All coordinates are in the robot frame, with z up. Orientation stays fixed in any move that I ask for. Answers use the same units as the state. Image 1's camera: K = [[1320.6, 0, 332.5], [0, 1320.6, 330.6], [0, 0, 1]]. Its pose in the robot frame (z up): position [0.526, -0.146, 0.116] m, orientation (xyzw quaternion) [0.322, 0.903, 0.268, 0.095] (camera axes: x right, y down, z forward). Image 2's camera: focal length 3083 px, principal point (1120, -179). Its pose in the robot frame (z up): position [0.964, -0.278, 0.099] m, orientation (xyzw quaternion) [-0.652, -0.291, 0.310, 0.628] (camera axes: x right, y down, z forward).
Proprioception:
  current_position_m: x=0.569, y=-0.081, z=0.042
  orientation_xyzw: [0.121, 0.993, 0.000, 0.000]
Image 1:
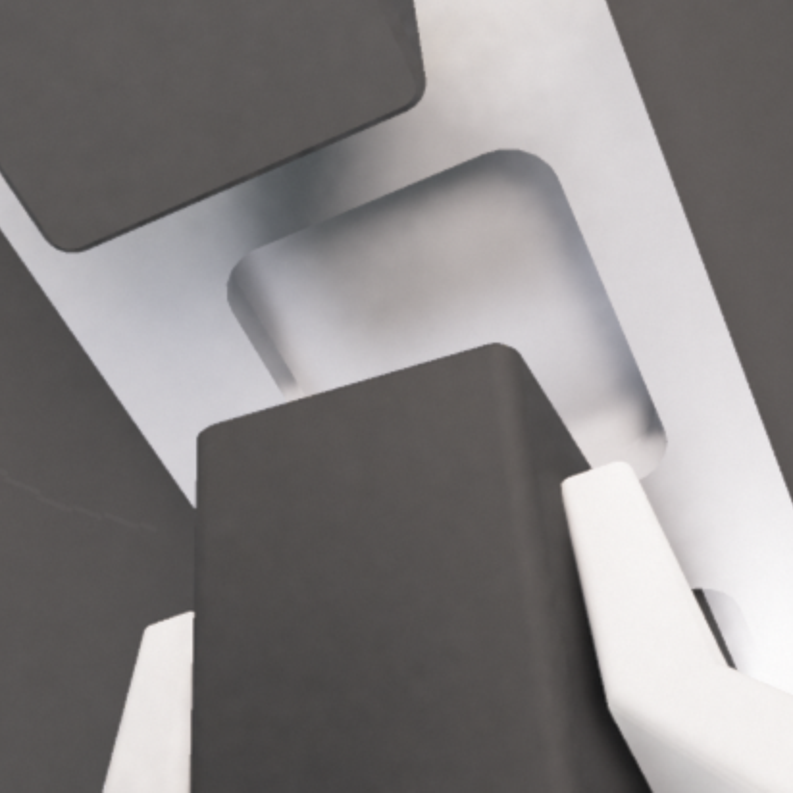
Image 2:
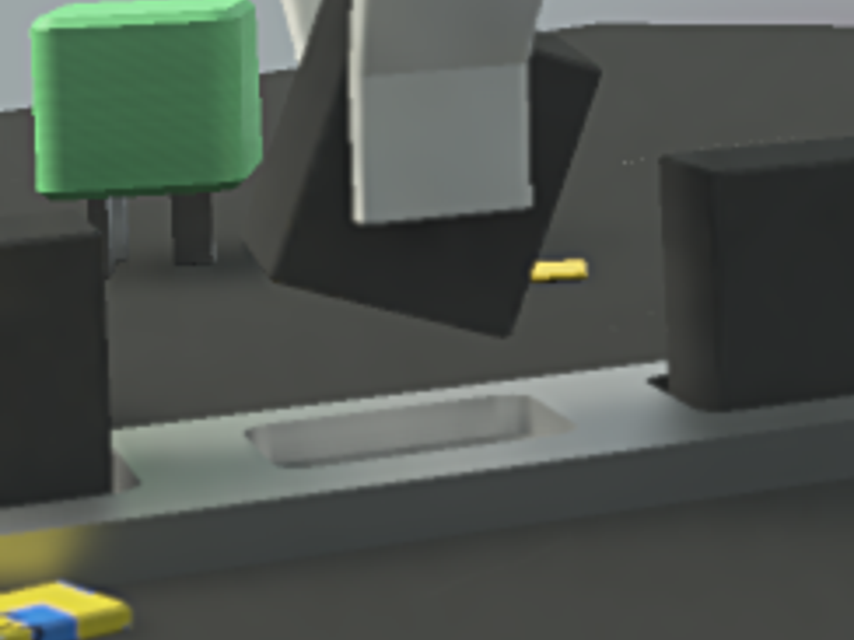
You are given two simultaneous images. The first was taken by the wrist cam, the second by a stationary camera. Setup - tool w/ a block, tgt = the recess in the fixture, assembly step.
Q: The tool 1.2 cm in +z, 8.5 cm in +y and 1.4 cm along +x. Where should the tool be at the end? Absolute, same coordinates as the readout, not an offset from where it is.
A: x=0.583, y=0.004, z=0.054
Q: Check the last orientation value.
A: [0.121, 0.993, 0.000, 0.000]
